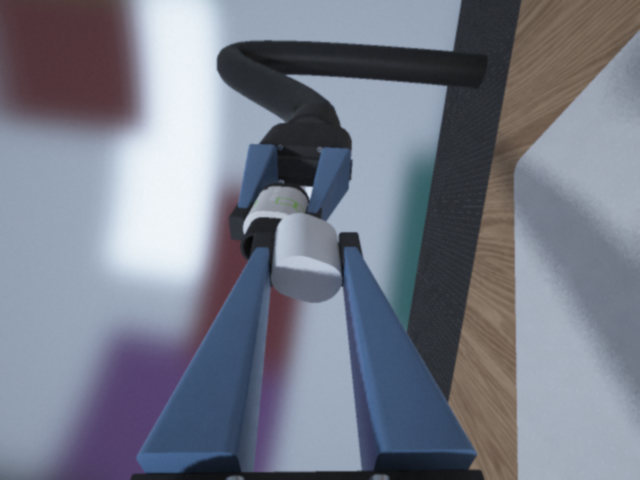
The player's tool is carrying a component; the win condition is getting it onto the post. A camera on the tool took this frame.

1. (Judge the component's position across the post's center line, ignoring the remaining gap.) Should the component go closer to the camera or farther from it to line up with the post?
Farther
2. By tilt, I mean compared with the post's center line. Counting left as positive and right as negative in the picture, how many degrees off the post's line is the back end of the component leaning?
-9°
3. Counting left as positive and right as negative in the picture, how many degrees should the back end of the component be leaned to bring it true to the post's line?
9°
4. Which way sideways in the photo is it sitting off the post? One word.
right
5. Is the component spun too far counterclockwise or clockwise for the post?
Clockwise
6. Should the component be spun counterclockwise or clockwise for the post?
Counterclockwise
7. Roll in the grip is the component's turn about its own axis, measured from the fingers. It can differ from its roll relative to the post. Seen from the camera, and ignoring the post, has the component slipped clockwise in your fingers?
Yes
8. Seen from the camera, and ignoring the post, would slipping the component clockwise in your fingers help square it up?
No
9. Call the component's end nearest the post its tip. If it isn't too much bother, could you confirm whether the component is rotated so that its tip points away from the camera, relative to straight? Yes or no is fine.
No
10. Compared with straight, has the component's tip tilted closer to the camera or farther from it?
Closer to the camera.
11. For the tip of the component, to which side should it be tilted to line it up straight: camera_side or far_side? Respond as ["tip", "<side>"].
["tip", "far_side"]
